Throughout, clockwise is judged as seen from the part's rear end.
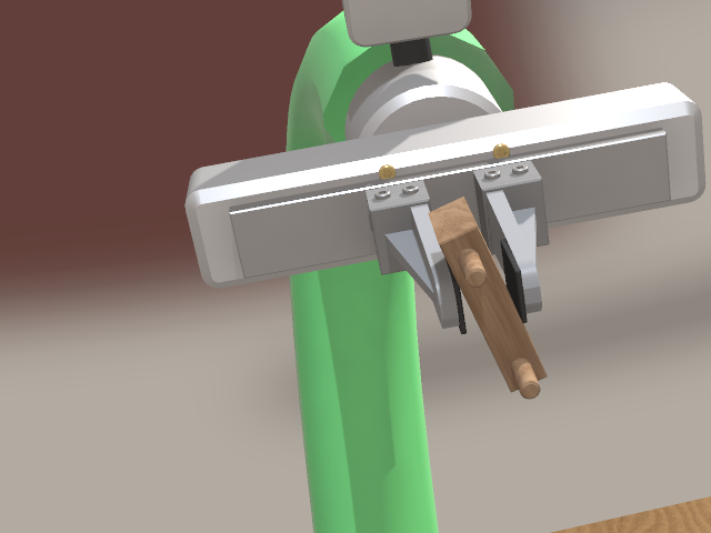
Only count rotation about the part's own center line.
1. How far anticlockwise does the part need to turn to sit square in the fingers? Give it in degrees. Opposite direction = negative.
15.8
